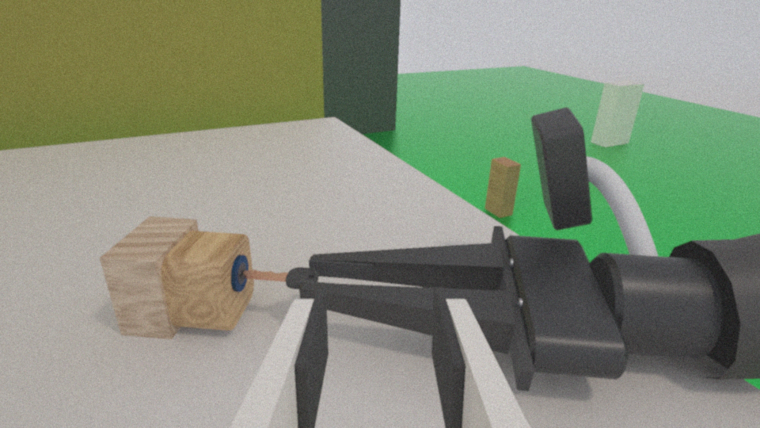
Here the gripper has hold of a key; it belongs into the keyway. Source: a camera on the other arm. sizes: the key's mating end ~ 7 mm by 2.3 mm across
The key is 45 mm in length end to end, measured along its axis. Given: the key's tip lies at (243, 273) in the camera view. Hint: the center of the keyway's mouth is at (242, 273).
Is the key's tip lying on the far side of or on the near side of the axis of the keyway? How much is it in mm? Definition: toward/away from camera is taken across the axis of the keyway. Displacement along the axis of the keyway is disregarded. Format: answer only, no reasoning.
far side, 3 mm

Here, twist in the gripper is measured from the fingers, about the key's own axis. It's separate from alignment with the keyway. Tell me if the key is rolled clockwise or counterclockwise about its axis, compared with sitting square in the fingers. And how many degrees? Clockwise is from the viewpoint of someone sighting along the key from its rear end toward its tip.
Unclear from this view: somewhere between 29° clockwise and 11° counterclockwise. I'd look again from closer, or from another side.

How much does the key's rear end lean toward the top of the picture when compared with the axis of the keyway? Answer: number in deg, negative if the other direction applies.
0

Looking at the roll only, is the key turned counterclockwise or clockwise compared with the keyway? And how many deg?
Can't tell exactly from this view: probably between 23° clockwise and 16° counterclockwise. A closer look or another angle would help.

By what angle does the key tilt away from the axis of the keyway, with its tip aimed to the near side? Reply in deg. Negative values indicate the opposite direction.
0

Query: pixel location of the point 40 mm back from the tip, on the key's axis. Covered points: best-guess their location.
(309, 278)

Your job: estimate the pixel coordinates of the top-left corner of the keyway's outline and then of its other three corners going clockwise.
(244, 267), (244, 271), (239, 278), (239, 274)

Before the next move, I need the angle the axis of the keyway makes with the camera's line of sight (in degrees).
70°

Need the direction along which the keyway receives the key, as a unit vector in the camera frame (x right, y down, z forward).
[-1.00, -0.06, 0.07]

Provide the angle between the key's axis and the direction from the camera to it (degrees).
70°

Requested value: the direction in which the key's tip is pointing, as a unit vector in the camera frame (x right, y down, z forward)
[-0.99, -0.07, 0.08]

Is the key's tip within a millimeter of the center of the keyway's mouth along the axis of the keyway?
yes

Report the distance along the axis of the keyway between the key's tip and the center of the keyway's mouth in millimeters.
0 mm

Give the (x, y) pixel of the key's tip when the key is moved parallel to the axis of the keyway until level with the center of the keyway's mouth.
(243, 273)

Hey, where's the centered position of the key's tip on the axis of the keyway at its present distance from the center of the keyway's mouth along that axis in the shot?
(242, 273)

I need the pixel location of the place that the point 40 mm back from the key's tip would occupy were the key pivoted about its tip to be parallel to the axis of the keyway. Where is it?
(309, 278)
